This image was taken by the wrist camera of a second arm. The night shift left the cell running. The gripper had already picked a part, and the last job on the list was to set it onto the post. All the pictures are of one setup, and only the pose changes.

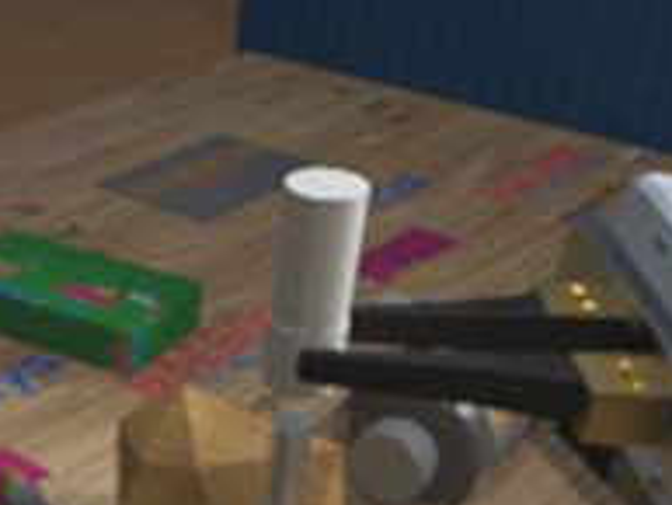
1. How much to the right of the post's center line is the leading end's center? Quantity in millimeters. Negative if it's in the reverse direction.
0
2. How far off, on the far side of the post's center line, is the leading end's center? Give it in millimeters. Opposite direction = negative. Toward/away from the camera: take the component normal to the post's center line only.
0
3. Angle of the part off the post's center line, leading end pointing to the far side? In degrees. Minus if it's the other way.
0
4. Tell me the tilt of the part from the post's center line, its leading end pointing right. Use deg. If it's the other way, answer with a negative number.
0
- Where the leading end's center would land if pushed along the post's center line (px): (292, 423)
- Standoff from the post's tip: 11 mm

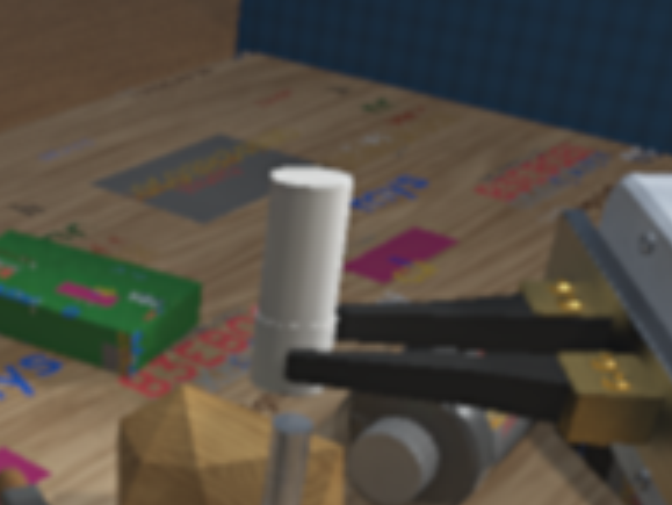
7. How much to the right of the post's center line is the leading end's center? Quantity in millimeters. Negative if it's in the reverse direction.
-2
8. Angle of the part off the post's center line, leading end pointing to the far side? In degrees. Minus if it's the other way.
-8
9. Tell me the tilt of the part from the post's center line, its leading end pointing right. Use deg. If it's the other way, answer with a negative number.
+1
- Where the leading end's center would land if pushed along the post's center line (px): (281, 422)
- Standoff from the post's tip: 11 mm

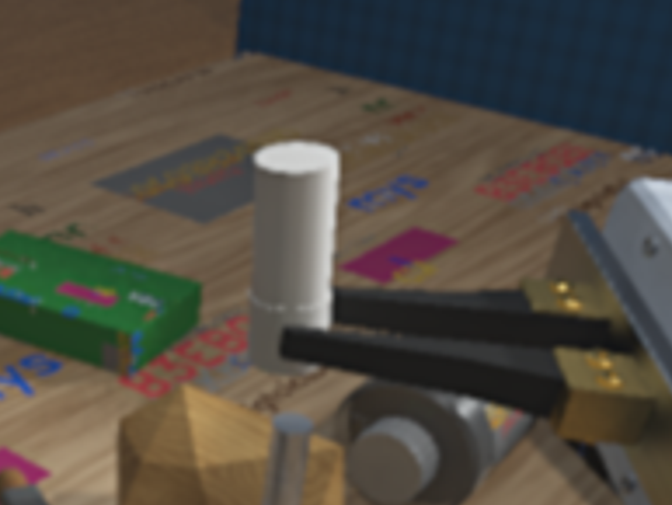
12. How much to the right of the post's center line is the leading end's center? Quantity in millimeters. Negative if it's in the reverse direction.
-3
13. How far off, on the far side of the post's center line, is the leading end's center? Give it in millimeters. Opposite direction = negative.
+1
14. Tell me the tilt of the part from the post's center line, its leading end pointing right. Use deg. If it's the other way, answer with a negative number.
+4
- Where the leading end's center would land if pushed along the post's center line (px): (277, 419)
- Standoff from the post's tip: 16 mm

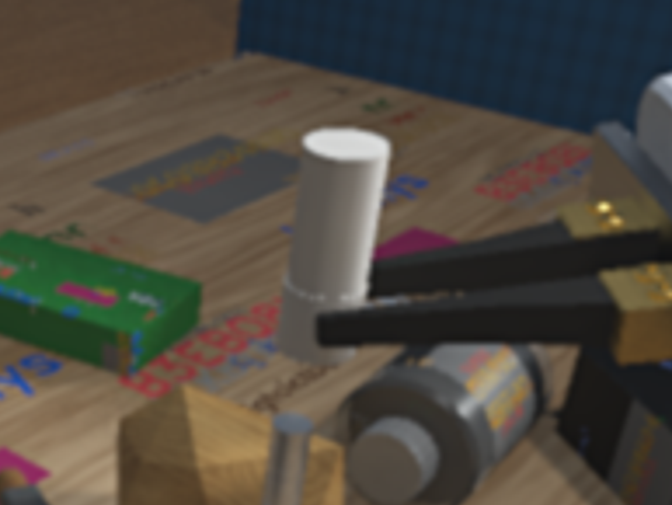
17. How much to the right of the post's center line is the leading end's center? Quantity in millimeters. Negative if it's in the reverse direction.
+3
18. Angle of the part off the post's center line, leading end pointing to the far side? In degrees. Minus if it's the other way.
+1
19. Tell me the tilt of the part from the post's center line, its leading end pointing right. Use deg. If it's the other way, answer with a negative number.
0
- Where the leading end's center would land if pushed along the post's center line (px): (303, 424)
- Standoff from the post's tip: 20 mm

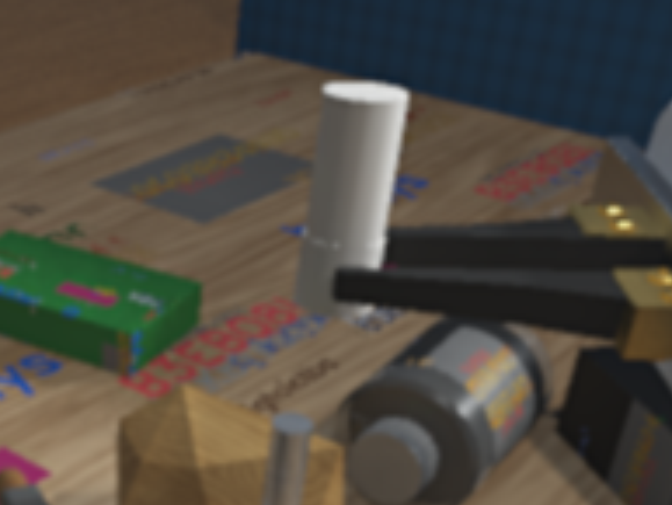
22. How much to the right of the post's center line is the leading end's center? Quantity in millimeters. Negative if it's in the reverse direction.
+5
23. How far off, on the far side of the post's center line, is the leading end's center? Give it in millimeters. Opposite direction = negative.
+7
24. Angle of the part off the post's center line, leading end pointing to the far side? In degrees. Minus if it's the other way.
-5
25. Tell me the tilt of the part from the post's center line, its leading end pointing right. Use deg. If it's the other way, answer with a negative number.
0
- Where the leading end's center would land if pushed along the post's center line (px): (315, 410)
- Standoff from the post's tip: 27 mm

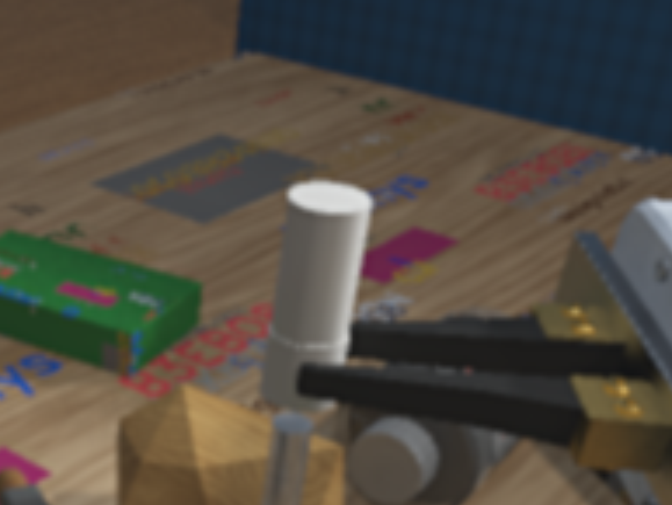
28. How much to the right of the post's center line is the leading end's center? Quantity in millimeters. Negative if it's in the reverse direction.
0
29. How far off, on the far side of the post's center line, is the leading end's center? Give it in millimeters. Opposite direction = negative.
-2
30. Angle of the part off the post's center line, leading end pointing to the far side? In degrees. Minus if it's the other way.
-1
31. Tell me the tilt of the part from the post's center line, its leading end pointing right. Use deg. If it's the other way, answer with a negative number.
-1
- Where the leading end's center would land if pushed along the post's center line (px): (293, 427)
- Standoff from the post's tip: 9 mm

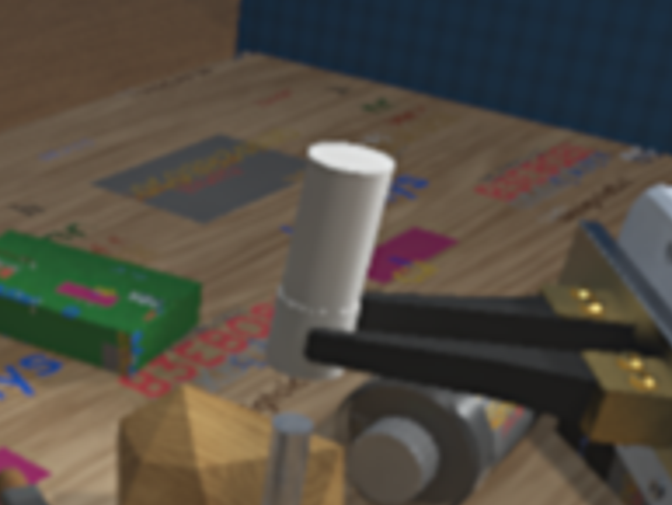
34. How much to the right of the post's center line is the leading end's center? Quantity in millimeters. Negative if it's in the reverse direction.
0
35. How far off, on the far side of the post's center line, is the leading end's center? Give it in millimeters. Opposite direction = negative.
-4
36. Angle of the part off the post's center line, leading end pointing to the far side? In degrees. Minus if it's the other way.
-3
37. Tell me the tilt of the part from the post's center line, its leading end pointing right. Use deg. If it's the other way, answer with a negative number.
-4
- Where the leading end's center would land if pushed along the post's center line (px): (292, 431)
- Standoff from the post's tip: 18 mm

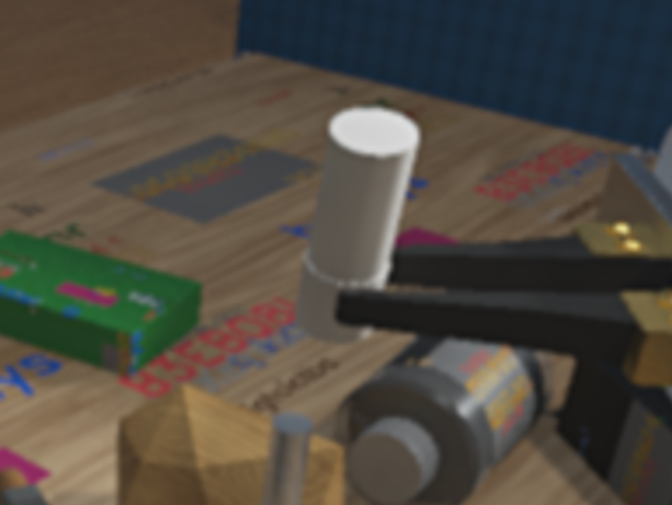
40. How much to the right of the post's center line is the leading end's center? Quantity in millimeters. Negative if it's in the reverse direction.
+6
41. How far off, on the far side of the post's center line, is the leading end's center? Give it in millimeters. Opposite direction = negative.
+3
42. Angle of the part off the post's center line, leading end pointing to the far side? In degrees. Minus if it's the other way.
+12
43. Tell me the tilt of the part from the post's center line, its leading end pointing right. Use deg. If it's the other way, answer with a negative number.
-2
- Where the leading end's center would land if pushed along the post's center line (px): (317, 420)
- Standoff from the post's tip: 26 mm
